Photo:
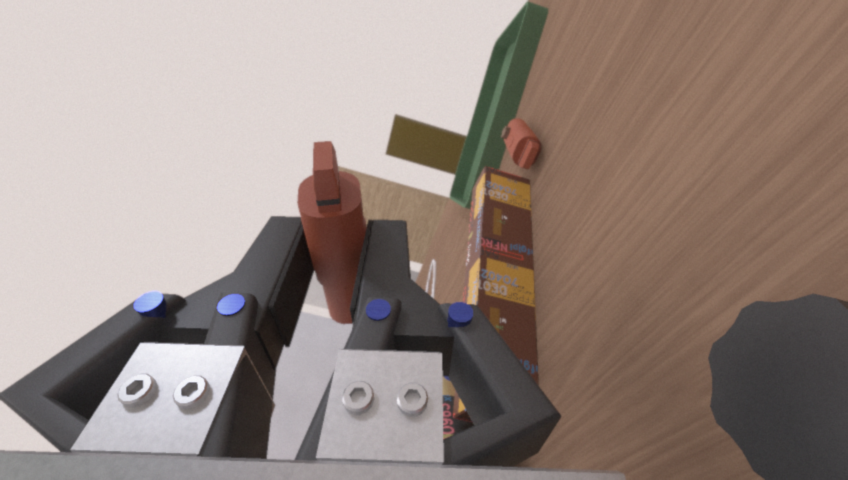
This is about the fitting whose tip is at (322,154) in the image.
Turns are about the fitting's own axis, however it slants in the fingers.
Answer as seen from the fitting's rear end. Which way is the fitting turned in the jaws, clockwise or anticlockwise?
Clockwise
